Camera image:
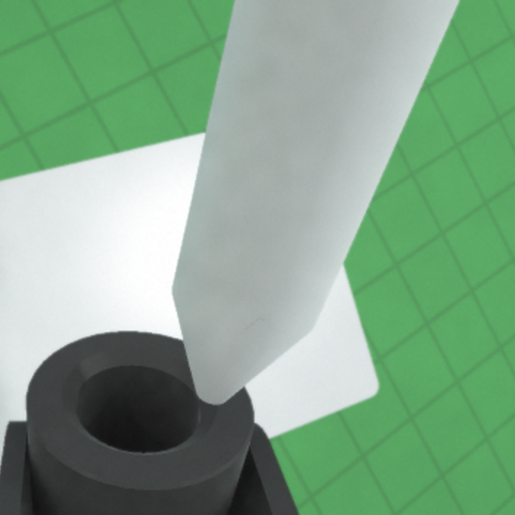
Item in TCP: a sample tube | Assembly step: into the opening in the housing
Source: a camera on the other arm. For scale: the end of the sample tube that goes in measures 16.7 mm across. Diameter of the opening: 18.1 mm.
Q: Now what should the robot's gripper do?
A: Tilt the sample tube's rear end 4° left, pivoting on its tip. Shift the sample tube 10 mm left and 1 mm farther from the camera. Then push it straight in.
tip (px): [211, 393]
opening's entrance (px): [138, 395]
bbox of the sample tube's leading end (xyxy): [196, 383, 227, 404]
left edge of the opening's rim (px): [77, 384]
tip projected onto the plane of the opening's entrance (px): [207, 412]
